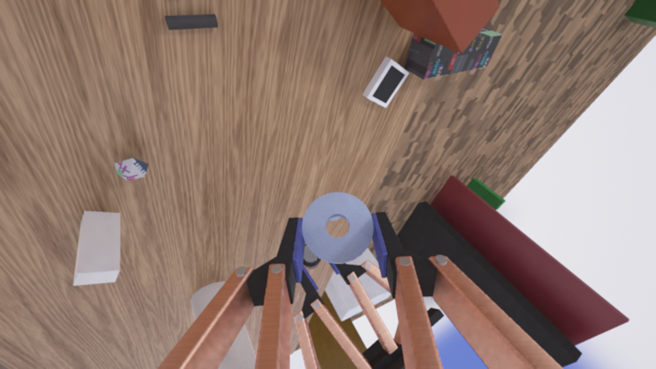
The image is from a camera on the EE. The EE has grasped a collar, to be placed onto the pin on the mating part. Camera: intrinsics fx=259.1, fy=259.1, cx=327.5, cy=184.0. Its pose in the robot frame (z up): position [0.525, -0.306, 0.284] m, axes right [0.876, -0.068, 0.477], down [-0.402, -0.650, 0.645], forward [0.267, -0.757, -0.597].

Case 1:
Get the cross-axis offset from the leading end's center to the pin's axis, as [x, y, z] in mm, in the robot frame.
[-18.1, -1.6, 0.4]

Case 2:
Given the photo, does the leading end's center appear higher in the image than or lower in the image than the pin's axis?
higher

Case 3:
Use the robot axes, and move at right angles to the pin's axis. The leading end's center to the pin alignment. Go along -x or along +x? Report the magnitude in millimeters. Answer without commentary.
18.1 mm -x

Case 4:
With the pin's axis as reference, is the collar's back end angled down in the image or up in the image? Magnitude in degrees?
Can't tell exactly from this view: probably between 26 deg up and 4 deg down. A closer look or another angle would help.

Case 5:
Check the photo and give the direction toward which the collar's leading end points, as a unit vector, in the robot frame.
[0.13, -0.95, -0.28]

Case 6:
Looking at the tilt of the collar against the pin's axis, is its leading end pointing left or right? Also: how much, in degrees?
Unclear from this view: somewhere between 19 deg left and 13 deg right. A closer look or another angle would help.
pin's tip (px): (310, 252)
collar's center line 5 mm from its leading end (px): (337, 225)
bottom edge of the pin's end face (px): (310, 261)
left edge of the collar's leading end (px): (303, 228)
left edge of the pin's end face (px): (301, 252)
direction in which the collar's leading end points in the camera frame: [0.05, 0.38, 0.92]

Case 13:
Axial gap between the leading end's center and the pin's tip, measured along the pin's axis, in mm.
Can't tell exactly from nearly end-on: probably 50 to 71 mm. A look from the side would settle it.
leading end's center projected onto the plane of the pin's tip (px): (331, 240)
